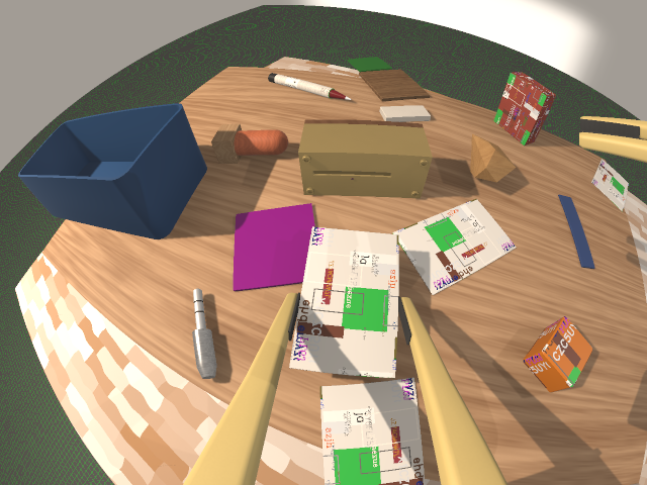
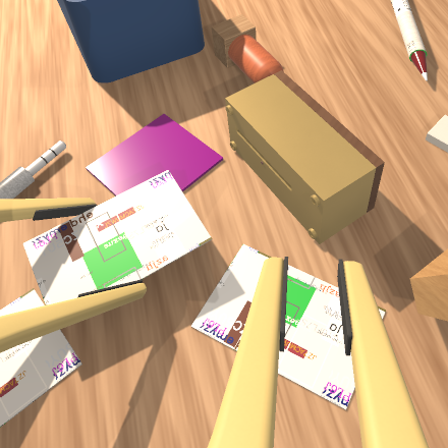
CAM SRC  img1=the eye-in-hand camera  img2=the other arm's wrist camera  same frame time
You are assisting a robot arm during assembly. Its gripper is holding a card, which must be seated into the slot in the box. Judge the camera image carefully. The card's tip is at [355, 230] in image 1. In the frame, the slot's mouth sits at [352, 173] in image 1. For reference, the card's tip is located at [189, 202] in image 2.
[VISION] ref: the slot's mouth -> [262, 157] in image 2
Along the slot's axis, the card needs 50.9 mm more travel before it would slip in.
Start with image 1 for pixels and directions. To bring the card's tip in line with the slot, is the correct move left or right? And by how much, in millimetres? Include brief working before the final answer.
Leading end at [355, 230], slot at [352, 173]
Gap along the axis ≈ 50.9 mm
Pushed straight in, it lands at [355, 174]
Its miss has a component of 2.9 px right
Scale that way ≈ 1.37 px/mm
Offset = 2.9 / 1.37 = 2.1 mm
Answer: left, 2.1 mm

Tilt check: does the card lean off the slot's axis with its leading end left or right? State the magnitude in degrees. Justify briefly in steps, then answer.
Leading end at [355, 230]
50 mm back along its center line: [348, 308]
If it were straight, that would be at [354, 307]
The difference has a component of 5.9 px left
At about 1.86 px/mm, that's 5.9 / 1.86 = 3.2 mm
Its tail end leans asin(3.2 / 50) = 4° that way, so its leading end points right
Answer: right, 4 deg

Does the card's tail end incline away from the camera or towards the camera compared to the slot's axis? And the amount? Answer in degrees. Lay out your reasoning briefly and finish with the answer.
Leading end at [355, 230]
50 mm back along its center line: [348, 308]
If it were straight, that would be at [354, 307]
The difference has a component of 1.5 px away from the camera
At about 0.65 px/mm, that's 1.5 / 0.65 = 2.3 mm
Its tail end leans asin(2.3 / 50) = 3° that way, so its leading end points towards the camera
Answer: away, 3 deg

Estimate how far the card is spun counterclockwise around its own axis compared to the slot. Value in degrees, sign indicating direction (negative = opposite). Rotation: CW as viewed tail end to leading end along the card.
-1
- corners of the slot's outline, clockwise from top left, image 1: [313, 171], [391, 173], [390, 176], [314, 174]
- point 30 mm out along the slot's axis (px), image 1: [352, 204]
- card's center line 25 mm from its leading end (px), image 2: [148, 224]
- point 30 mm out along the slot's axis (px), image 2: [219, 181]
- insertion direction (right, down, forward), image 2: [0.81, -0.46, 0.37]
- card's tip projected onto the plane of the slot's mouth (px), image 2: [264, 160]

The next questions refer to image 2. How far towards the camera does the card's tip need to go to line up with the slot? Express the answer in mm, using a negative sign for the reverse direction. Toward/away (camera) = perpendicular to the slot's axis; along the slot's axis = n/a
-0.7

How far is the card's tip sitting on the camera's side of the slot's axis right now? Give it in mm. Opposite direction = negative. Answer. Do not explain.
0.7
